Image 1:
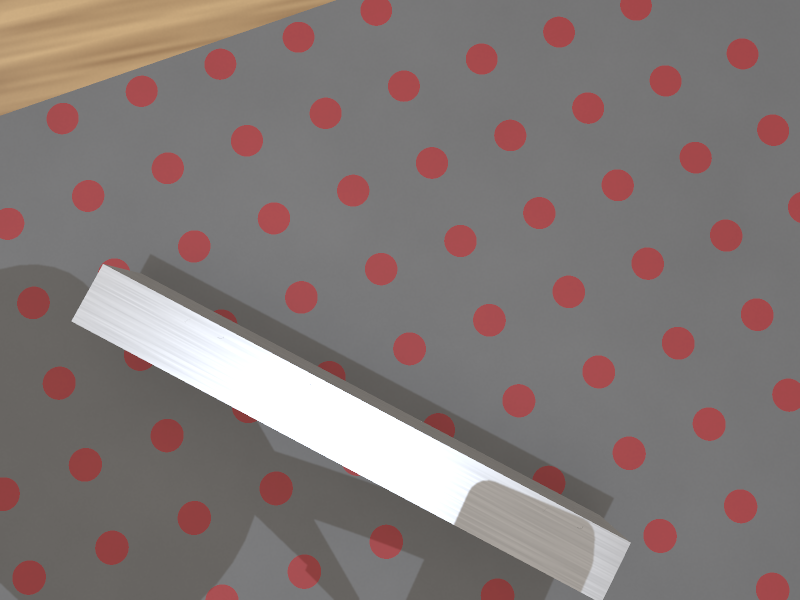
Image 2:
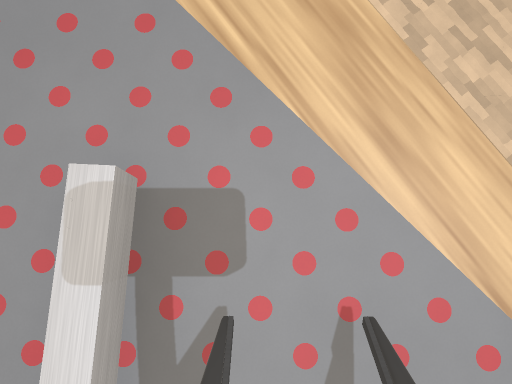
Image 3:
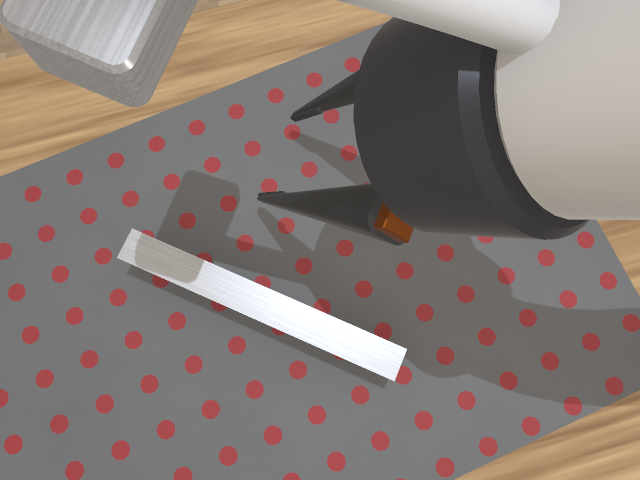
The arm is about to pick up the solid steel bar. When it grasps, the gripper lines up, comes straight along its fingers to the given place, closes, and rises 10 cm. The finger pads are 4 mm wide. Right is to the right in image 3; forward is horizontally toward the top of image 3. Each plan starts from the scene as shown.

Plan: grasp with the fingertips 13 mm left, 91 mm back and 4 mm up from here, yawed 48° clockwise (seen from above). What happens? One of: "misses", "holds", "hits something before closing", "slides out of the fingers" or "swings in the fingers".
hits something before closing

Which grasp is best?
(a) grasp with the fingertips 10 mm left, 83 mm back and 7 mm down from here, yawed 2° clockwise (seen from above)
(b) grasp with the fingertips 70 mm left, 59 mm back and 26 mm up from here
(a)

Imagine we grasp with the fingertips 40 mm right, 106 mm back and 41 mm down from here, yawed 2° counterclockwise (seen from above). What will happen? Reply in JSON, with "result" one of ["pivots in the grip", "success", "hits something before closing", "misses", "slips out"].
{"result": "hits something before closing"}

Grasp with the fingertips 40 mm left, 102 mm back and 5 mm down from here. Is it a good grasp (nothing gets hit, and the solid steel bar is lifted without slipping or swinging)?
No.

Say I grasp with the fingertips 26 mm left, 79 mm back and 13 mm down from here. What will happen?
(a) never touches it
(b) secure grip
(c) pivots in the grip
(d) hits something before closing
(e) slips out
b

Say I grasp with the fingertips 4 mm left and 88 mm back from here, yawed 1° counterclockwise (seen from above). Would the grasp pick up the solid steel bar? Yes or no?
Yes

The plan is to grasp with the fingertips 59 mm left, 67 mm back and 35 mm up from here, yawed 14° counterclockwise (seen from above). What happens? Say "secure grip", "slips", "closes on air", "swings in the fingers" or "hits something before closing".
closes on air

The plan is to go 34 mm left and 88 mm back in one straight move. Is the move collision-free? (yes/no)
no

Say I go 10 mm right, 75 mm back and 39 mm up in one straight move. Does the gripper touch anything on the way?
No
